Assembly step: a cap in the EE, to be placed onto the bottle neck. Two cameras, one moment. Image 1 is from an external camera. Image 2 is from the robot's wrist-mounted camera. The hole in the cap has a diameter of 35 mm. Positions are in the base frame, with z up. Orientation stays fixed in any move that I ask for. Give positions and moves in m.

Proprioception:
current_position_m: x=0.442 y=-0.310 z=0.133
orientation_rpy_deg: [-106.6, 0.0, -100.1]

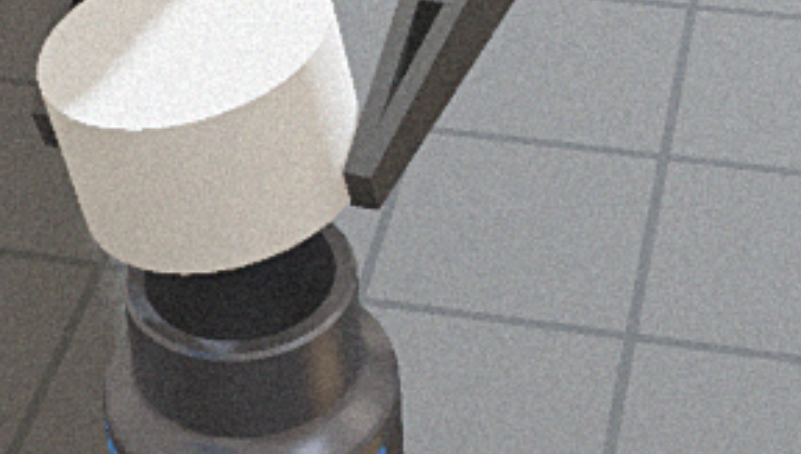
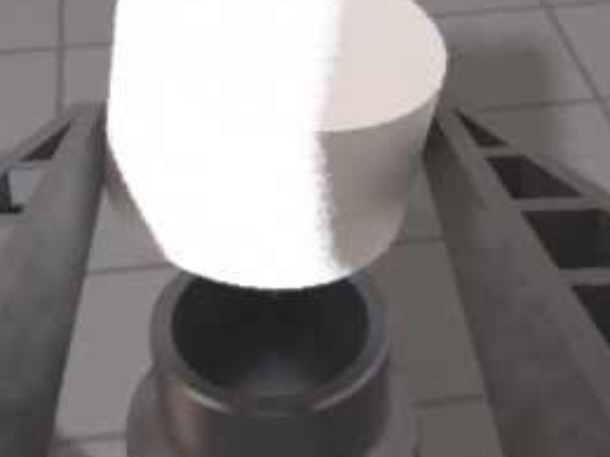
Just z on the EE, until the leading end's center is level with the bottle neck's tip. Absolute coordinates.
x=0.442 y=-0.310 z=0.111
